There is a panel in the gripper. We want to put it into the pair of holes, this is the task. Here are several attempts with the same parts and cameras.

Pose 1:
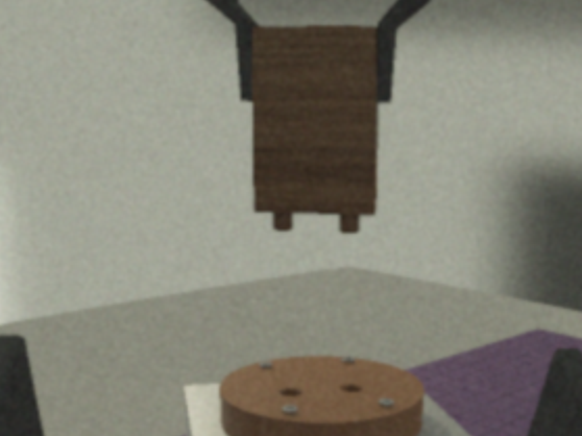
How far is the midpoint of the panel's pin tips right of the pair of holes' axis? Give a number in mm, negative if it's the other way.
-3

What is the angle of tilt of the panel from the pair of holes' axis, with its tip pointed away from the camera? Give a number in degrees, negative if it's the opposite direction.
+2

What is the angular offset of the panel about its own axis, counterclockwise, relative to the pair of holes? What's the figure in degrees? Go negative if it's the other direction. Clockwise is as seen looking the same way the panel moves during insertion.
-20
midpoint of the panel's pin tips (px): (315,231)

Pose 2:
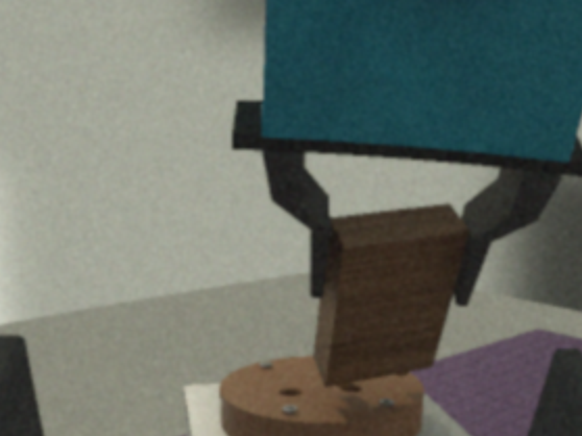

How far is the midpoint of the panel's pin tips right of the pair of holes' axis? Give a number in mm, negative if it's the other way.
+19

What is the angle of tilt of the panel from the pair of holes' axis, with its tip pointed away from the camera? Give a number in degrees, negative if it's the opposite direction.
+31

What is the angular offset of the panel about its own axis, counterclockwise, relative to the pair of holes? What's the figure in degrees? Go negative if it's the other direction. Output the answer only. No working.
+6
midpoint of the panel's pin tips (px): (370,375)

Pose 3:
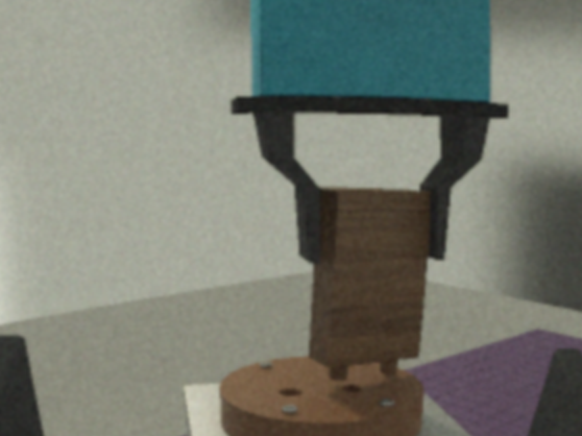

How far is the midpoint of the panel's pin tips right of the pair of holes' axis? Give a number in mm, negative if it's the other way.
+16

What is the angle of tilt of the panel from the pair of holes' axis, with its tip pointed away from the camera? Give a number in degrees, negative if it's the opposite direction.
0

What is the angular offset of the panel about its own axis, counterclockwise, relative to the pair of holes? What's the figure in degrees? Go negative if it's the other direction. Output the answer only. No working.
+18
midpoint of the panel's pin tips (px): (363,375)

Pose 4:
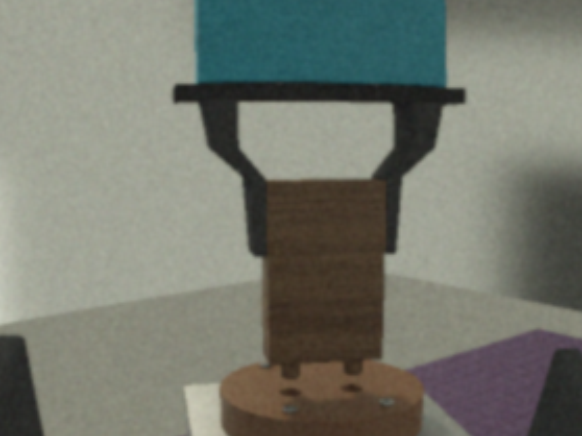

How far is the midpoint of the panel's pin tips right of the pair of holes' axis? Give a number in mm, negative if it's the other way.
0

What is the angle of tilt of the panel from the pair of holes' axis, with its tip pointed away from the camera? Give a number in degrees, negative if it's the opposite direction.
0

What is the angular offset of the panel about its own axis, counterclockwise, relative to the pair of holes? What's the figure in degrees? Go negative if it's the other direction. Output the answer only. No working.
0
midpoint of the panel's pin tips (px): (321,375)

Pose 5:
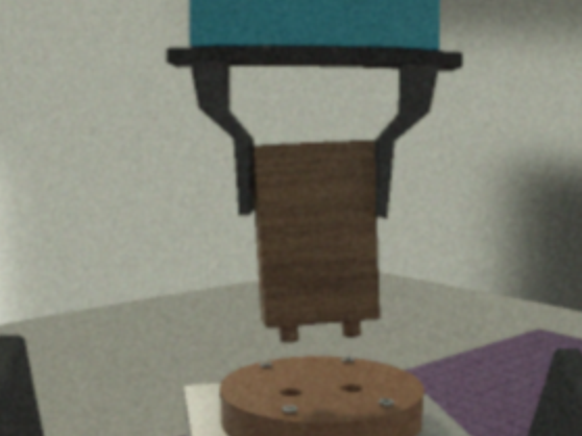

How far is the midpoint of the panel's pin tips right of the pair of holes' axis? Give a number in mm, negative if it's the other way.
-1

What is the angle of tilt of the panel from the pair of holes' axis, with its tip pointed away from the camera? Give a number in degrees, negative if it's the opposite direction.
-1

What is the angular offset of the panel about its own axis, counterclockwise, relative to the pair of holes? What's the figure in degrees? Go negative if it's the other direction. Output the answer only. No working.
-2
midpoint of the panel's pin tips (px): (320,338)

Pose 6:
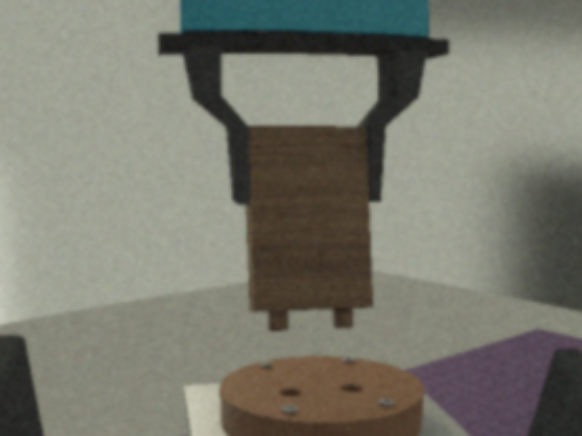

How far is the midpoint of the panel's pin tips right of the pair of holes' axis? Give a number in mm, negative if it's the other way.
-4

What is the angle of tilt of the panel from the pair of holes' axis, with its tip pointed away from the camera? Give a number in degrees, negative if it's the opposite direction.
-12

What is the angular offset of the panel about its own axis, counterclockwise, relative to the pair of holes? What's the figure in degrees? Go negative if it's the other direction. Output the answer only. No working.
0
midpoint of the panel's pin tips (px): (311,329)

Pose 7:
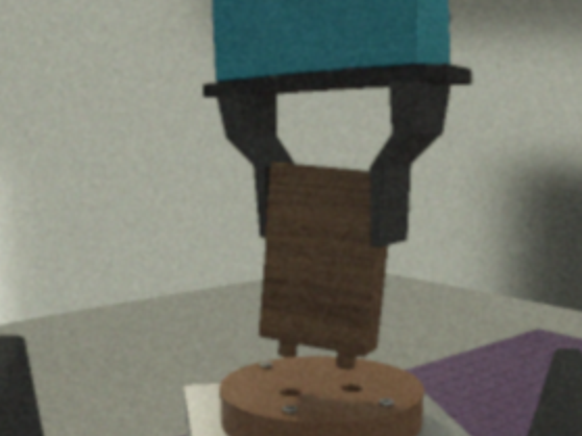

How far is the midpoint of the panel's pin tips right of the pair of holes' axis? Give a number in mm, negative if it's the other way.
-2

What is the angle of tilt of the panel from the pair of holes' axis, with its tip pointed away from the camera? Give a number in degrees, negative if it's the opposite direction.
-1

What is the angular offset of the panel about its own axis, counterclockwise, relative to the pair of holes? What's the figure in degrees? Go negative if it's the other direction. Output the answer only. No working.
-35
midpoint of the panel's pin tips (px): (315,361)

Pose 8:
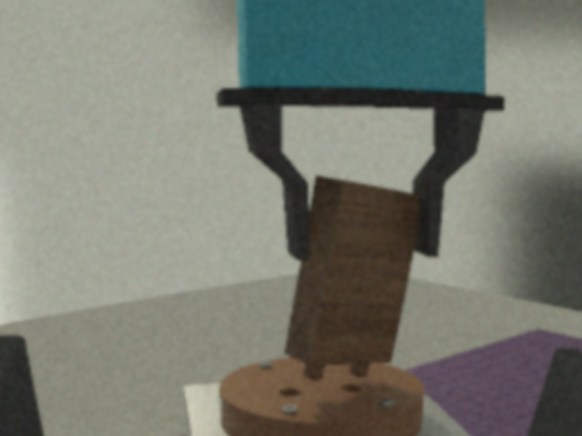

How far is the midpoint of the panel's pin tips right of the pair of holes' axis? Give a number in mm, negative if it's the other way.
+5

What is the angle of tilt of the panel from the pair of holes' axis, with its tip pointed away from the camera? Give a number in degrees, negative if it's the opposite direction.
-3

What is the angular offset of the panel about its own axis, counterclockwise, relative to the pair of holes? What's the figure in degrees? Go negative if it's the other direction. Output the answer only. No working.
+29
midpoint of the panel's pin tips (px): (335,376)
